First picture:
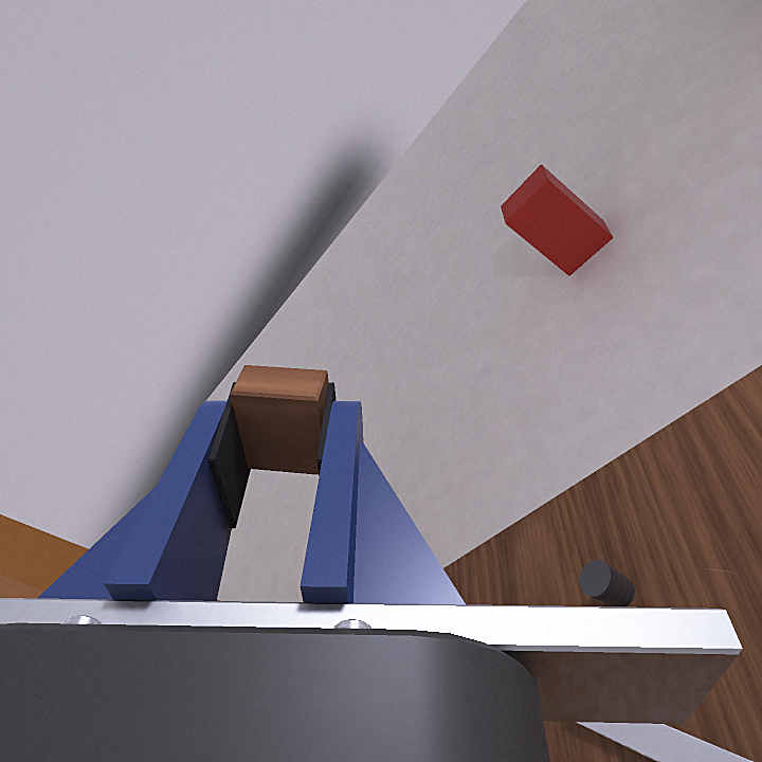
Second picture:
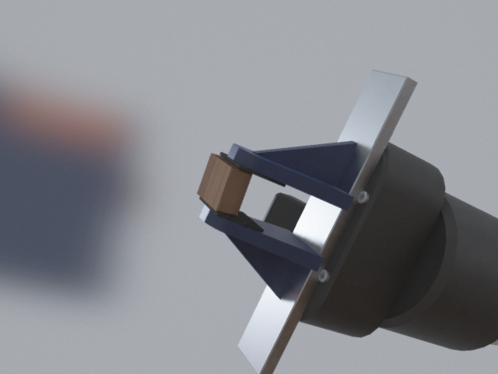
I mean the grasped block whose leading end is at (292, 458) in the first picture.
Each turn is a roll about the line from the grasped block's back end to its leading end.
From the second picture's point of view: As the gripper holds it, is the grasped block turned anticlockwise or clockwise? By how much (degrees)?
Anticlockwise, 6 deg
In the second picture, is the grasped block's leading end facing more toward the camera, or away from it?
Toward
